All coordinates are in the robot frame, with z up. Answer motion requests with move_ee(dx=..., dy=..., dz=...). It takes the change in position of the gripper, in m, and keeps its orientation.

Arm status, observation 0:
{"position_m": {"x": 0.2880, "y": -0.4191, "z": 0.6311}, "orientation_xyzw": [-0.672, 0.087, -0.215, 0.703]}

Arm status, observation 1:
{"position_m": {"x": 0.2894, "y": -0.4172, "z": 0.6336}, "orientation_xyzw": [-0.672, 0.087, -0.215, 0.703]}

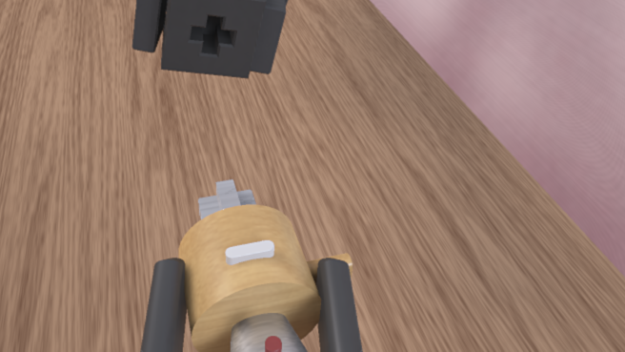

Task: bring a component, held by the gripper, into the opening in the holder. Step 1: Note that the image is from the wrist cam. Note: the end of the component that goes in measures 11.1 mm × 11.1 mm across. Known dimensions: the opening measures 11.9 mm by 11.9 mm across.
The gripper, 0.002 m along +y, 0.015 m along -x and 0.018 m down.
move_ee(dx=-0.0150, dy=0.0020, dz=-0.0180)

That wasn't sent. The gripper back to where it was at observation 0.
move_ee(dx=-0.0014, dy=-0.0019, dz=-0.0025)
